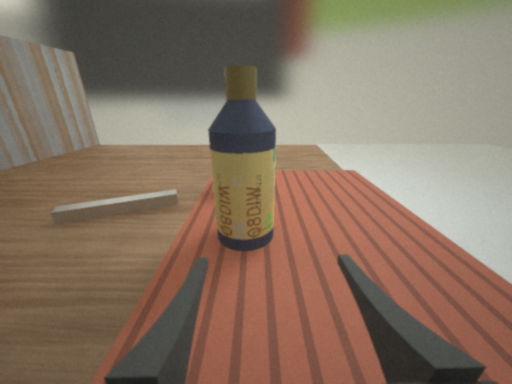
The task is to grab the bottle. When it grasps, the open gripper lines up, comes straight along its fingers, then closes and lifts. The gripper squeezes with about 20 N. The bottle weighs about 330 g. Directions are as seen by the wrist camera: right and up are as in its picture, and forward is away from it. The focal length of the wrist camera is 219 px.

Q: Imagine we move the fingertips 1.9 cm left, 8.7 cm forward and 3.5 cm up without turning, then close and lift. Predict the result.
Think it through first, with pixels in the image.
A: Open fingertips: (208, 192) and (281, 191)
Their height above the table: 6.9 cm
Way in: clear.
Between the pads: nothing. They close 0.3 cm short of it.
Answer: The fingers miss it, and close on air.
